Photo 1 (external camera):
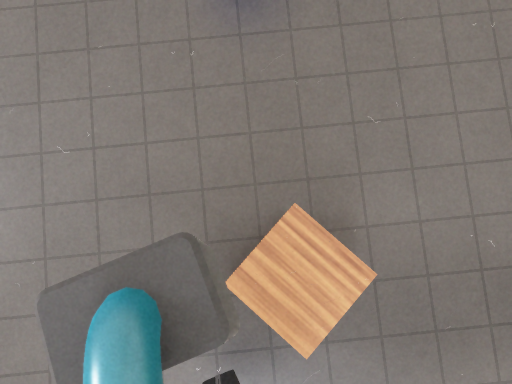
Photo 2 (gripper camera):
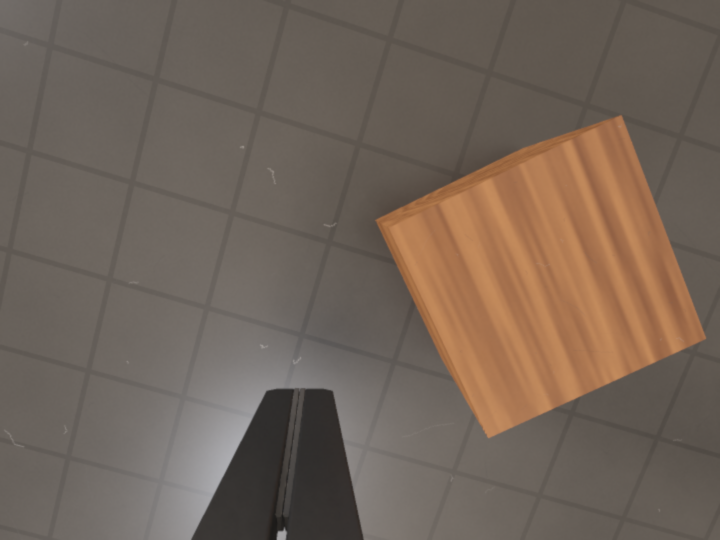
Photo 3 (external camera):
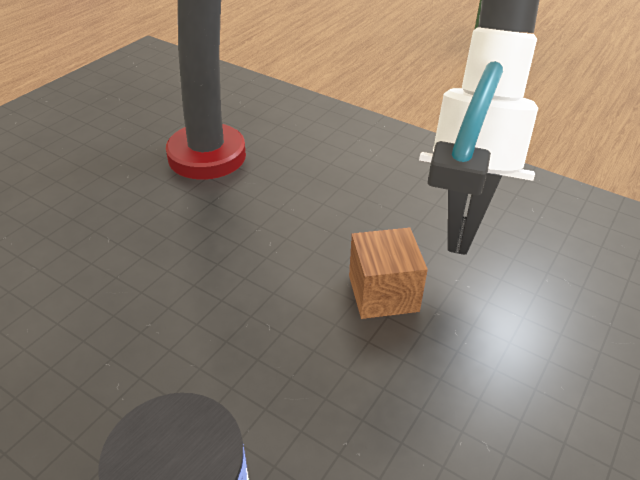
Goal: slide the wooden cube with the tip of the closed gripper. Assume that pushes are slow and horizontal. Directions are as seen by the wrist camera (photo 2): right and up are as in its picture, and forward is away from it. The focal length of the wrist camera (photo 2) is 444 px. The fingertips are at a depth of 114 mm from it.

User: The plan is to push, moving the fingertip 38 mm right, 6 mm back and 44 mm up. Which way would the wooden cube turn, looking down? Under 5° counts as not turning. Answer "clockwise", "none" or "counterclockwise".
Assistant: clockwise

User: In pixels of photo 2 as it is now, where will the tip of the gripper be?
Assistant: (453, 220)

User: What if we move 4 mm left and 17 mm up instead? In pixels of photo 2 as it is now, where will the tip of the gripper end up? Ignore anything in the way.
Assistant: (286, 327)
